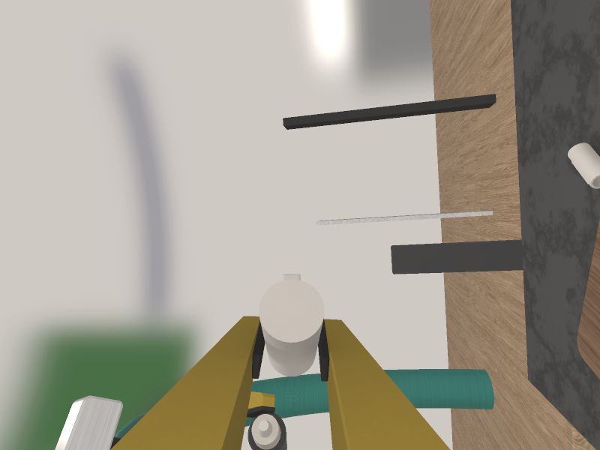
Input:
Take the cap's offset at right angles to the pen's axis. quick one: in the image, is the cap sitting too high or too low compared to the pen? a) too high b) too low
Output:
a

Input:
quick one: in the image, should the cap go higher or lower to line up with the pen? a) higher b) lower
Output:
b

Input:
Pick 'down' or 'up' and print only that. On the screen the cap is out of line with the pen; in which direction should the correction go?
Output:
down

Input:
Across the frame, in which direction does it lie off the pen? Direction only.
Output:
right

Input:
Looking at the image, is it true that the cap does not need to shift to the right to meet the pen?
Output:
Yes

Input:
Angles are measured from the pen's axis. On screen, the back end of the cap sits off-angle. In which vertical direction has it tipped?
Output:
Down
